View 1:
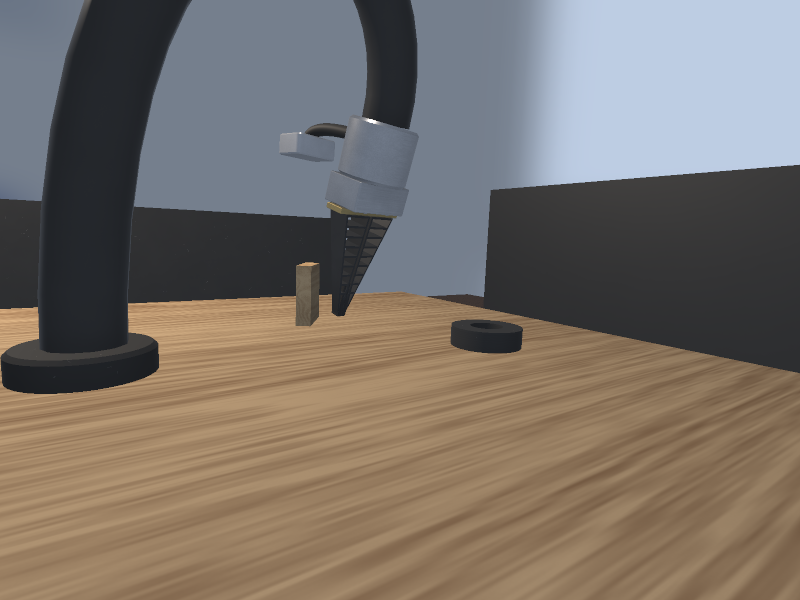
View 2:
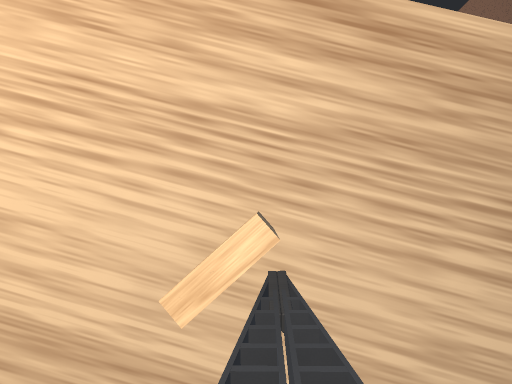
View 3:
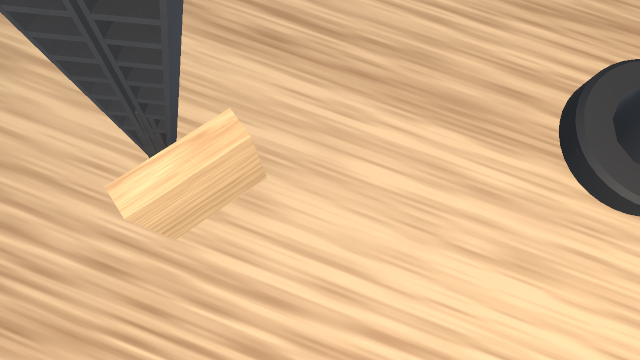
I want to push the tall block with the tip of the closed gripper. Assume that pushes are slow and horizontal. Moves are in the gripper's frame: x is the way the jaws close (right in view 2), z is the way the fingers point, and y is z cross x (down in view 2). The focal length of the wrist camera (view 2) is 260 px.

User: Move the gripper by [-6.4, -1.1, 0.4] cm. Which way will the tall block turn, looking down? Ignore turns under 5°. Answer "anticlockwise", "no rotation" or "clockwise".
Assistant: clockwise

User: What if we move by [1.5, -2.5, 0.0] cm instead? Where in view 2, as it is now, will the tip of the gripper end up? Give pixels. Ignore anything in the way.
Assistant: [299, 244]
